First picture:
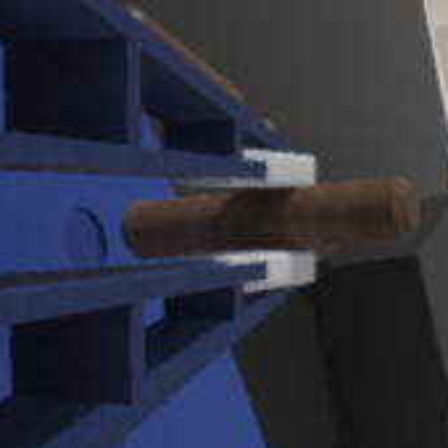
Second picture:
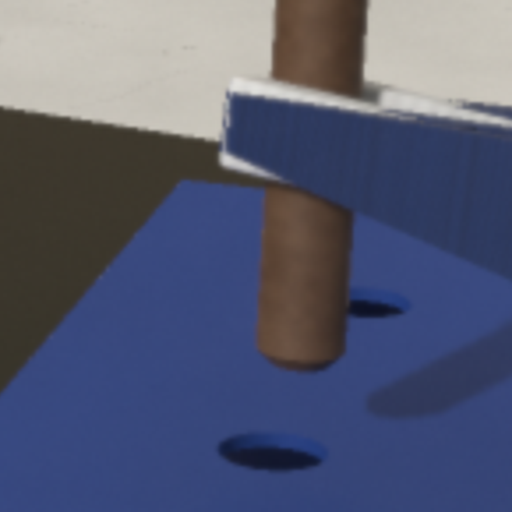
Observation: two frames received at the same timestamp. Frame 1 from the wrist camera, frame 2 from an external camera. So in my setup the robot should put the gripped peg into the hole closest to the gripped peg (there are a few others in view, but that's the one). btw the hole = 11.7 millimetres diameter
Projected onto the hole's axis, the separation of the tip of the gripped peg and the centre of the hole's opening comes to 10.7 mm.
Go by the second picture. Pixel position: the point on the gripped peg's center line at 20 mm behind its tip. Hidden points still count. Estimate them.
(311, 177)
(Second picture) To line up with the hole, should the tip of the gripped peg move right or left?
left
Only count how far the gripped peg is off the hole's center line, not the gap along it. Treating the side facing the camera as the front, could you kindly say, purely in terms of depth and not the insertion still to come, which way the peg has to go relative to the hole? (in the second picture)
Toward the back
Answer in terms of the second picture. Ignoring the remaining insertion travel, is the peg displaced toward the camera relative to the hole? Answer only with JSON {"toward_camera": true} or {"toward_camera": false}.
{"toward_camera": true}
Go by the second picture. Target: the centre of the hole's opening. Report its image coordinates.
(273, 451)
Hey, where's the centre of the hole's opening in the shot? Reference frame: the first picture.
(87, 242)
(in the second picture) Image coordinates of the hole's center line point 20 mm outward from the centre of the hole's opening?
(279, 271)
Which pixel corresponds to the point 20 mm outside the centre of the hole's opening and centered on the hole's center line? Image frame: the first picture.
(192, 225)
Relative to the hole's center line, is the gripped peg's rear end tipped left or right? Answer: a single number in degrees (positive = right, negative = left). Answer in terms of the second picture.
1
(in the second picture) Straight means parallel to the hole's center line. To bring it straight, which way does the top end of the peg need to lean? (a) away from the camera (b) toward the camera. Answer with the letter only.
b
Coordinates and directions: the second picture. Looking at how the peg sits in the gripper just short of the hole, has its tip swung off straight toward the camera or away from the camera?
Its tip has swung 3° toward the camera.
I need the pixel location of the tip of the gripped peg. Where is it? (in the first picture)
(131, 232)
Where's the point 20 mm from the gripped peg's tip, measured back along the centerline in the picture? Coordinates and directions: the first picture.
(244, 222)
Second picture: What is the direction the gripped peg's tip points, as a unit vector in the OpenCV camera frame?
[-0.12, 0.93, 0.35]
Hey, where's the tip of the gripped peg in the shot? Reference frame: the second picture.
(299, 363)
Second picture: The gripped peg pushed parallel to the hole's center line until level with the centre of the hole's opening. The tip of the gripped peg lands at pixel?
(296, 459)
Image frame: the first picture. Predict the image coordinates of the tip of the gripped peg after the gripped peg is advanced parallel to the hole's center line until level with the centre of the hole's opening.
(75, 240)
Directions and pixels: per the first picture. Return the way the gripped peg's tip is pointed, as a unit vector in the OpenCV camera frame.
[-0.95, 0.05, 0.32]
